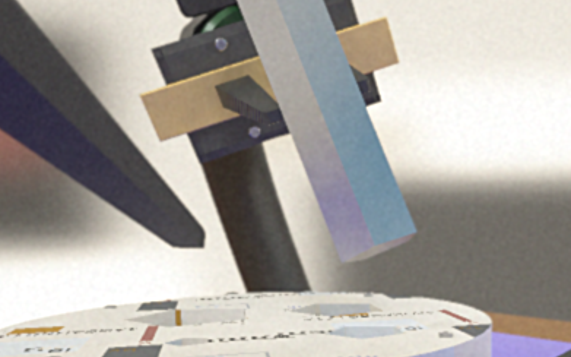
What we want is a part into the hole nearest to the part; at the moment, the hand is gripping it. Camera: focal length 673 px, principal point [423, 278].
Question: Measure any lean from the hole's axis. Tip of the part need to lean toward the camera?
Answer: No
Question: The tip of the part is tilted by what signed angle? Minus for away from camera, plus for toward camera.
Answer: +10°
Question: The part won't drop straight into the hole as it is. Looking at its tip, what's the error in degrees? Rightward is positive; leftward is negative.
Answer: +21°
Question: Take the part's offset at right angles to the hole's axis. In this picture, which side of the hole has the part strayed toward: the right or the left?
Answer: It has strayed toward the right.
